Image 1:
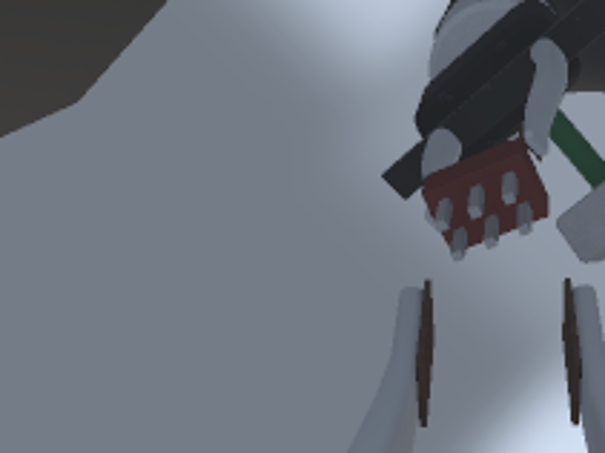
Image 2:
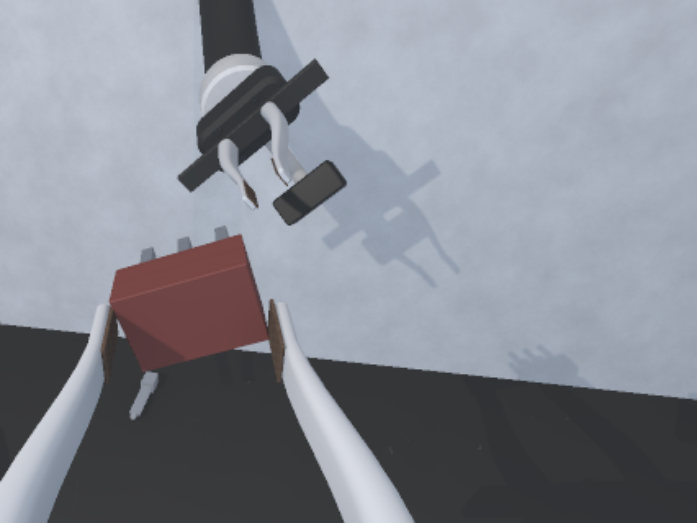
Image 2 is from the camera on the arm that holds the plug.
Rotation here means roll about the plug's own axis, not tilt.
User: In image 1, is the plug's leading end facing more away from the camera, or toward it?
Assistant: toward
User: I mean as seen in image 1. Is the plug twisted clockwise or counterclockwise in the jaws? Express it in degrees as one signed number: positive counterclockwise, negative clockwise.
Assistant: -17
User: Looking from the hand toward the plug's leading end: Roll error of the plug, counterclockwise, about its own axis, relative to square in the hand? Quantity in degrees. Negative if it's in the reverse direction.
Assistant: 17
